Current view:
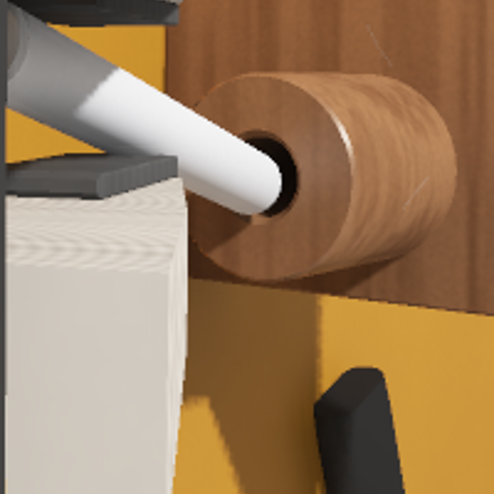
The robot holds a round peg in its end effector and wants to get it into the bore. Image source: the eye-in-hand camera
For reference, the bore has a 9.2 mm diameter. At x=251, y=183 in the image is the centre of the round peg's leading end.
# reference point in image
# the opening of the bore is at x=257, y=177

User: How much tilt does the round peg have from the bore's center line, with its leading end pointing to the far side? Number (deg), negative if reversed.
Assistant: 14
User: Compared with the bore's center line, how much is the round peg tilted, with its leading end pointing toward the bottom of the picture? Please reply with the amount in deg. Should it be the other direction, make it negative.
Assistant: 11
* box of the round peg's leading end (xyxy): [224, 156, 278, 210]
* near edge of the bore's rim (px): x=293, y=173
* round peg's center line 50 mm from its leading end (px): x=52, y=79
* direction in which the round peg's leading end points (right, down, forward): [0.50, 0.23, 0.83]
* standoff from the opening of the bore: 1.1 mm
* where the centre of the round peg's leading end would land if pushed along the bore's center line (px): x=256, y=182
